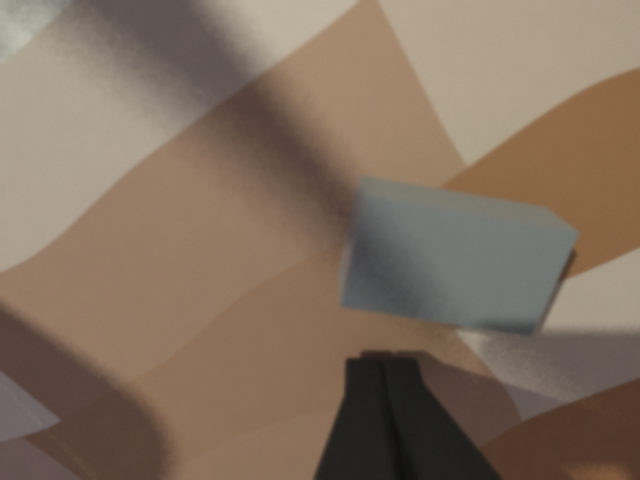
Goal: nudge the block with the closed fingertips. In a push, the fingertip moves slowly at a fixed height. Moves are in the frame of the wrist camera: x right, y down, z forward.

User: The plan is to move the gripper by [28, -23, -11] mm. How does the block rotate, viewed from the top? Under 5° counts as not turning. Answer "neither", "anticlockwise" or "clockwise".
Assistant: anticlockwise
